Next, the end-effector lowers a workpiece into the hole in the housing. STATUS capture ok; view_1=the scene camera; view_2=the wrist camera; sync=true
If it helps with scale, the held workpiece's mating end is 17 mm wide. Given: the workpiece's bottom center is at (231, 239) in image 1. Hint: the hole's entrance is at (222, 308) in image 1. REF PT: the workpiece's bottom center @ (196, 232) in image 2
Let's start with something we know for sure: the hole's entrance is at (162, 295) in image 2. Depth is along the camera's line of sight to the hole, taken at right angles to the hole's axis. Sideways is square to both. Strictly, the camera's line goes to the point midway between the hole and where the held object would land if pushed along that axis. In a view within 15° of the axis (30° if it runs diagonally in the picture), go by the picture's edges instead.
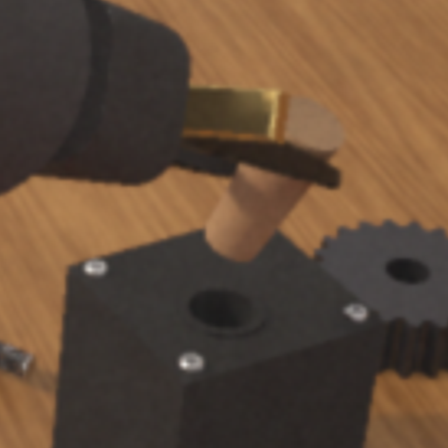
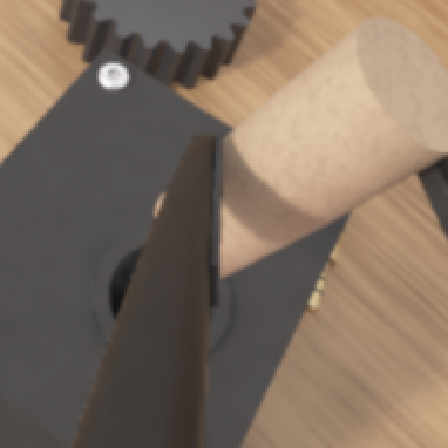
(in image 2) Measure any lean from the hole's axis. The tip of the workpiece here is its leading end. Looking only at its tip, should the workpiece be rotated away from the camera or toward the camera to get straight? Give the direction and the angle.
Away from the camera, 10.8°
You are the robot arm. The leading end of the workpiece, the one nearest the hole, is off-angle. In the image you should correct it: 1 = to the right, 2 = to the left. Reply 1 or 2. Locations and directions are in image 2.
1
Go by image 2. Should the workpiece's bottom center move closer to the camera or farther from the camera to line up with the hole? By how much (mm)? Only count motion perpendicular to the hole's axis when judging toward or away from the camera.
0 mm
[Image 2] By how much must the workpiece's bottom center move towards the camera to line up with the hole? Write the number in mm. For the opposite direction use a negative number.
0
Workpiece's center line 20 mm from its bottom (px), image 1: (267, 186)
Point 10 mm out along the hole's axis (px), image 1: (226, 276)
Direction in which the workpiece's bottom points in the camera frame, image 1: [-0.33, 0.69, 0.64]
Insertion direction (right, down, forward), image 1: [-0.02, 0.86, 0.52]
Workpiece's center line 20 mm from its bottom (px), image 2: (286, 169)
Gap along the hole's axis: 21 mm
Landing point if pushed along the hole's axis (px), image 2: (162, 295)
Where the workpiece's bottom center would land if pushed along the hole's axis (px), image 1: (222, 308)
